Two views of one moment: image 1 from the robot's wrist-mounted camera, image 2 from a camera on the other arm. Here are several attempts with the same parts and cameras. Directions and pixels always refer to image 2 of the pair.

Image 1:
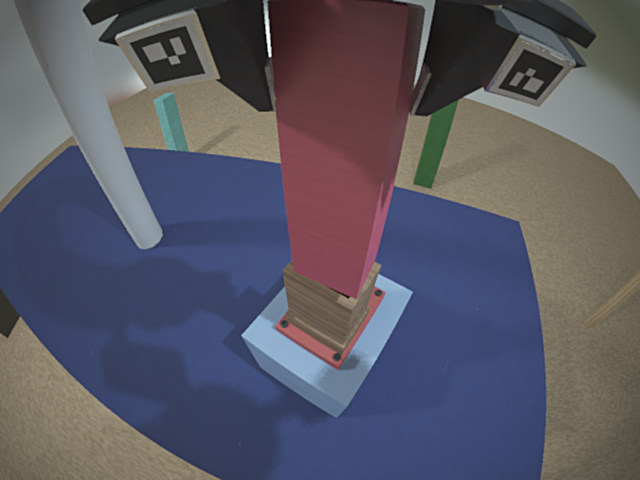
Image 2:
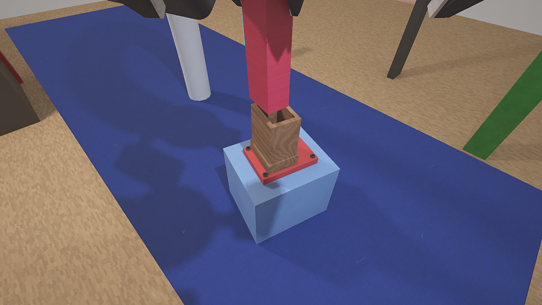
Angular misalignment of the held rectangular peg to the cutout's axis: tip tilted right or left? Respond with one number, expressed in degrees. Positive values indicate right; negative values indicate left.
2
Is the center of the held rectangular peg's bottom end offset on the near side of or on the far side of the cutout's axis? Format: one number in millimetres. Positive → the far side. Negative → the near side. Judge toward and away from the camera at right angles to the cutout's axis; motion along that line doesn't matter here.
-13
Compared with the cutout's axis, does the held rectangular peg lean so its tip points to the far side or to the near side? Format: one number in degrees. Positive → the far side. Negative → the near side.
1
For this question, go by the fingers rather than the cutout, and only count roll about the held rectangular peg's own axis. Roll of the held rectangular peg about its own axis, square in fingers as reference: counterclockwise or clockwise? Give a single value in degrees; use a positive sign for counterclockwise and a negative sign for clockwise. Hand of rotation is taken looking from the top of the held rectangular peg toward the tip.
-27
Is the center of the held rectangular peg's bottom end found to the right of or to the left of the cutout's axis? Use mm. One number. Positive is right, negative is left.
-7
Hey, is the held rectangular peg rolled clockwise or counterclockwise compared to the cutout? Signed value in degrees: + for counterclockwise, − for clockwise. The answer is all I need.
6
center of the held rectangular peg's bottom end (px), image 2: (268, 102)
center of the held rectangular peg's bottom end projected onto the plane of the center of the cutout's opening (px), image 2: (268, 117)
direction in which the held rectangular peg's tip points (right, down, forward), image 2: [0.01, 0.68, 0.73]

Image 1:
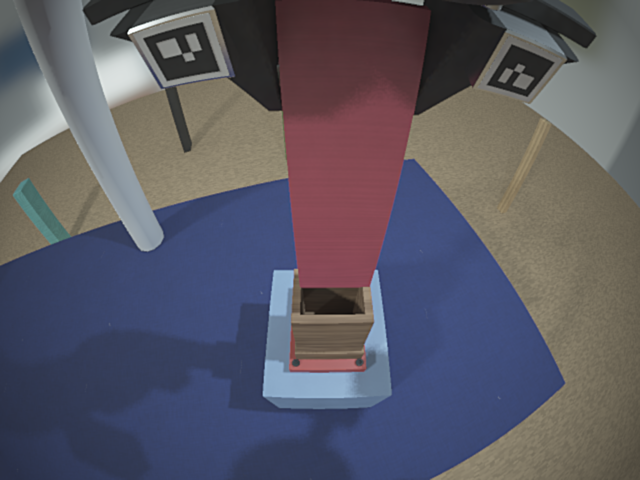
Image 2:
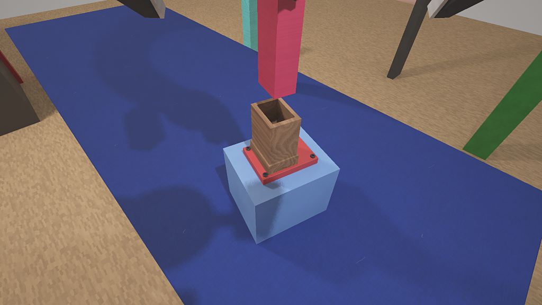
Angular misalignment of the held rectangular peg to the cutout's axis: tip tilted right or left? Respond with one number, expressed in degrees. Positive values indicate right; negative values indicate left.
0
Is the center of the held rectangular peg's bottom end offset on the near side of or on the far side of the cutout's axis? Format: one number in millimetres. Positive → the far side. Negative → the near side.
0
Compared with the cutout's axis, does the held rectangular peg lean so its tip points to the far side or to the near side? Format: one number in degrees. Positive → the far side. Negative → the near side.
0
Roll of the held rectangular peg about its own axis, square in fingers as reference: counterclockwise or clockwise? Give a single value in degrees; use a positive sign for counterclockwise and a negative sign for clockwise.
0
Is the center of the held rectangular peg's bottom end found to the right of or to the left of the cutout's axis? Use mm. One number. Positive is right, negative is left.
0
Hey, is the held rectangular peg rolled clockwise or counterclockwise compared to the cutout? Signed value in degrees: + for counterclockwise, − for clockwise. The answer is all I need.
0
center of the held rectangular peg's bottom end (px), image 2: (276, 88)
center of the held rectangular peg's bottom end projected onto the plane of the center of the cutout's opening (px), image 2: (275, 110)
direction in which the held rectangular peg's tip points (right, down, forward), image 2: [-0.02, 0.70, 0.72]
